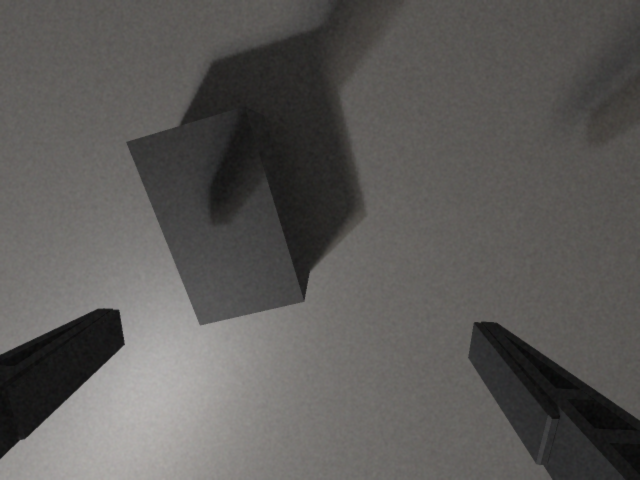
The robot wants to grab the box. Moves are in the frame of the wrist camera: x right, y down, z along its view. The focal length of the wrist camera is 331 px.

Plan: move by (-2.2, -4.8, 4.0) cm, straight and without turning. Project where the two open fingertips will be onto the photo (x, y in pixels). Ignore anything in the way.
(126, 187) and (371, 193)

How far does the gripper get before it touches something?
All the way
